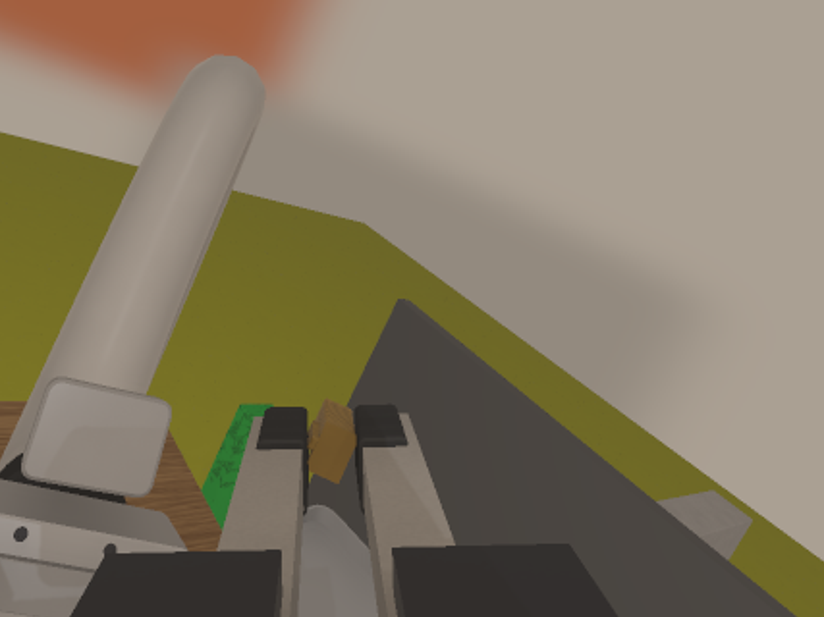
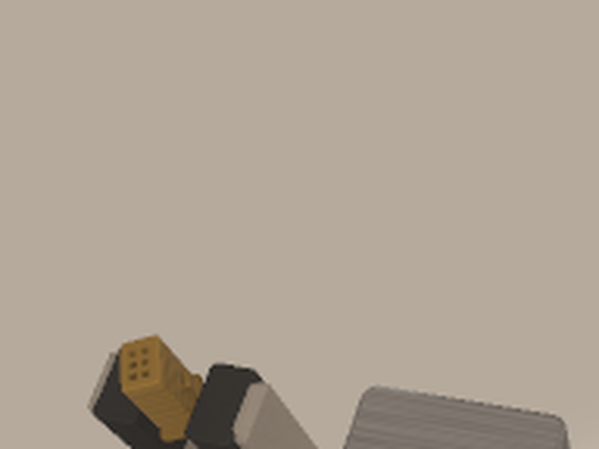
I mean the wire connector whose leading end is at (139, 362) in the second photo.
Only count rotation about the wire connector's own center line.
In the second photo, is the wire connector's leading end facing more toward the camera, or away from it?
Toward

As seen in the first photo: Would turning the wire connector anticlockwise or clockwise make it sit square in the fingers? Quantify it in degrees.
26° anticlockwise

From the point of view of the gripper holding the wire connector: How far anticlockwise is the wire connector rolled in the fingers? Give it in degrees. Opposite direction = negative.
-26
